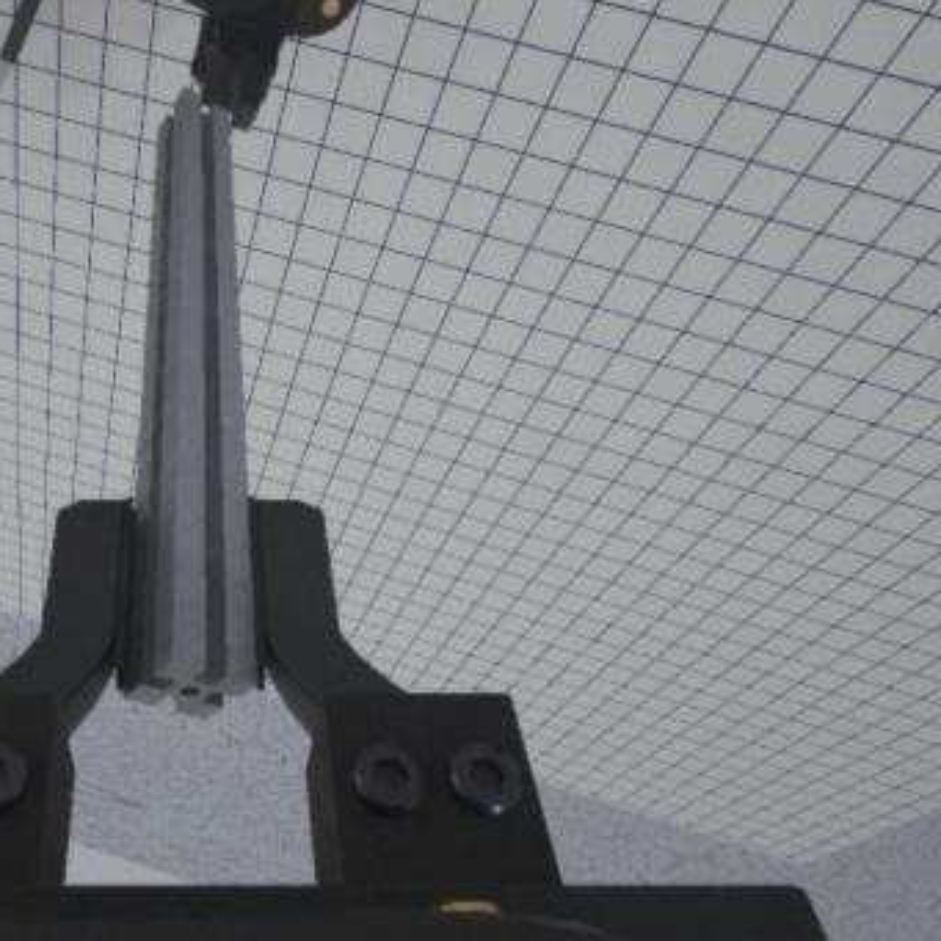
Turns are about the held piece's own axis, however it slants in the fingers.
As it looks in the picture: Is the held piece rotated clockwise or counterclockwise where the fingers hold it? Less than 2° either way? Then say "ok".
clockwise
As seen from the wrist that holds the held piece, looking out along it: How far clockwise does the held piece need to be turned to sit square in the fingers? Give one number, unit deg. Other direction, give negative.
-32
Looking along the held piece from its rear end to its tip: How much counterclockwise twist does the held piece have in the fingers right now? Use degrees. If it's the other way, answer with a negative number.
-32
